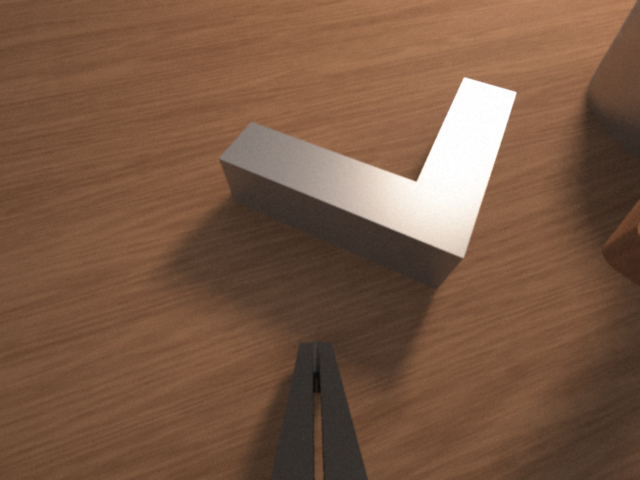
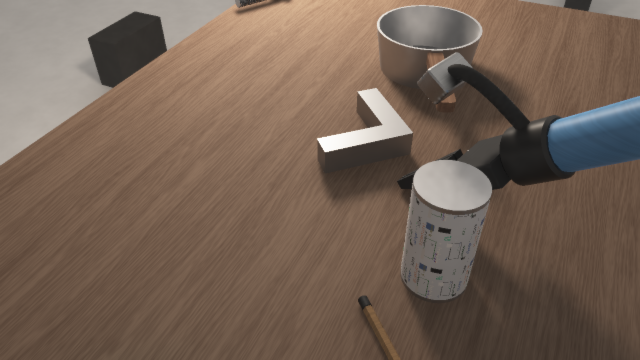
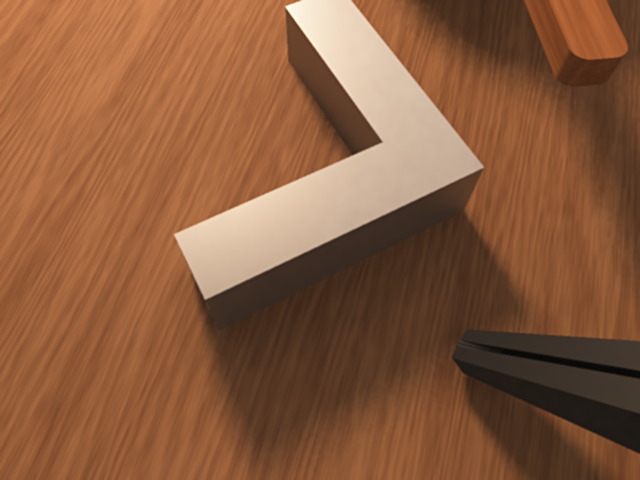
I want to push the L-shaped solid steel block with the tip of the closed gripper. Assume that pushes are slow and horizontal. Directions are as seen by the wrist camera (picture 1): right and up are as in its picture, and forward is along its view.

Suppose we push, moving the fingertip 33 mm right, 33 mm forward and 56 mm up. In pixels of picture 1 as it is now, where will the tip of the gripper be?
(379, 221)

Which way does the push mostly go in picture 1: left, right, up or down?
up

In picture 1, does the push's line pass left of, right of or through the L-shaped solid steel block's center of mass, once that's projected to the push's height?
Through it

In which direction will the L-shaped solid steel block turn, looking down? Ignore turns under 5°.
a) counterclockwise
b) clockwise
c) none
c

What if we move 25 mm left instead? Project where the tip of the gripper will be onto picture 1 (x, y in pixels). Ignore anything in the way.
(255, 350)
